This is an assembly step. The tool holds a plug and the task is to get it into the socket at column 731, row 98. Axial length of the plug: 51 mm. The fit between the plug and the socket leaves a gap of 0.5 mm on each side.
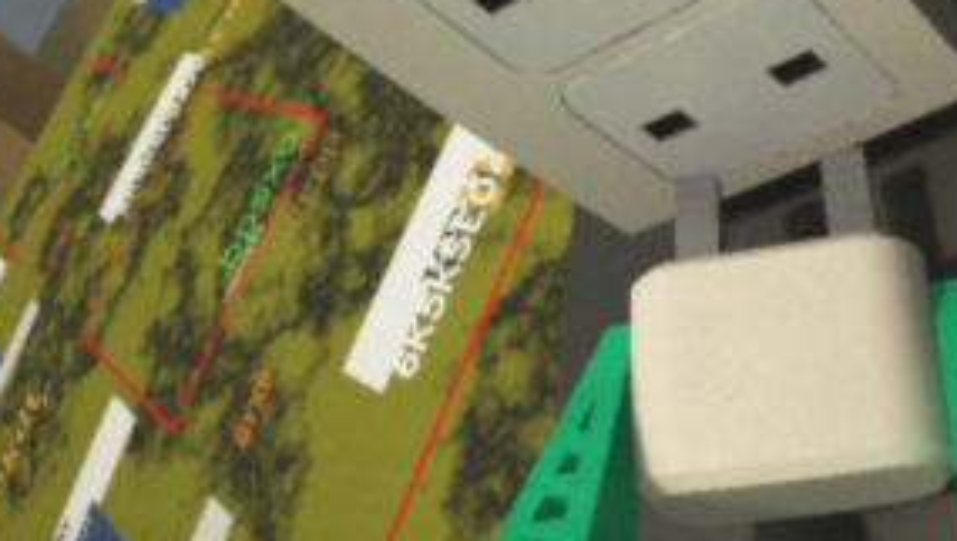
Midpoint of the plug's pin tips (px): (769, 168)
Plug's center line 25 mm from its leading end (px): (783, 319)
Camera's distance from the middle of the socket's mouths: 15.3 cm
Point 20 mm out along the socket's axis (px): (739, 220)
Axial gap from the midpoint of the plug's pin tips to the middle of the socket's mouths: 0.0035 m
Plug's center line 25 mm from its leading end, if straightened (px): (783, 319)
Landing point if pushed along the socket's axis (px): (768, 148)
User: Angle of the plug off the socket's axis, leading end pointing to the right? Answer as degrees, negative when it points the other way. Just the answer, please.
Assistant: 0
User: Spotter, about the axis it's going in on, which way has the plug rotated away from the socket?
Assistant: Clockwise
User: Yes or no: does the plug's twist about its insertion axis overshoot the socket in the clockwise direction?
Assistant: Yes
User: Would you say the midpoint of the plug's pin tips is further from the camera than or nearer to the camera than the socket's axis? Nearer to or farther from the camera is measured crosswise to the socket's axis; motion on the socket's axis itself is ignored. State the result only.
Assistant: Further
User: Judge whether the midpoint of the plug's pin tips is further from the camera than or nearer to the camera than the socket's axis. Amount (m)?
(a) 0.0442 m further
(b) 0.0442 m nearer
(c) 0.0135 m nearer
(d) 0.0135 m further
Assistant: d
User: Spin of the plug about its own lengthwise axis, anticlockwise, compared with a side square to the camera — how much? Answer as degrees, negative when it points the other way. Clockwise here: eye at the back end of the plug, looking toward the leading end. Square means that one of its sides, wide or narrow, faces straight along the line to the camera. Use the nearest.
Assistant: 9
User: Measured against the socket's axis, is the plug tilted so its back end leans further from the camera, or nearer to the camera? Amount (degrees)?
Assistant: 0°
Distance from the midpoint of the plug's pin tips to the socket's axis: 0.0143 m
